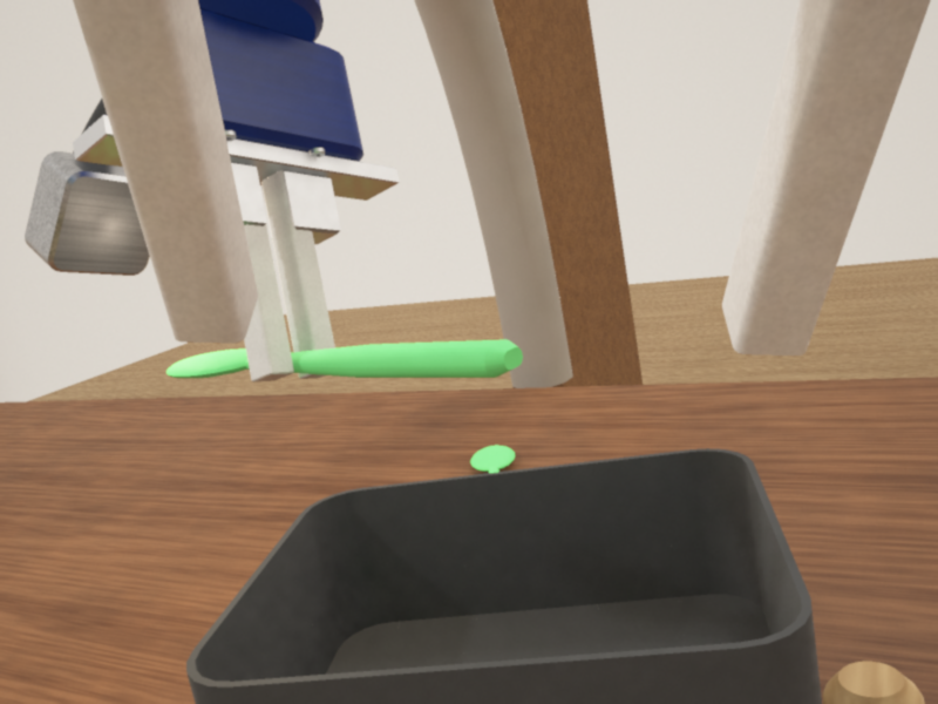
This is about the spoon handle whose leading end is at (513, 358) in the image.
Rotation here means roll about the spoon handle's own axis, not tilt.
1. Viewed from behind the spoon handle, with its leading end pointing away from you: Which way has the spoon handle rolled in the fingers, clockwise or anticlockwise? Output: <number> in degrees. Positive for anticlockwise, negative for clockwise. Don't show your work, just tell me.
-15

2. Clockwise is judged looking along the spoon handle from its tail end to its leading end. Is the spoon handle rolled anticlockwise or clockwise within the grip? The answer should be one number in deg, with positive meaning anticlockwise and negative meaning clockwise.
-15

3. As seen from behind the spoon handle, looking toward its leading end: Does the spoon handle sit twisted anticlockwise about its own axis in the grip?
No
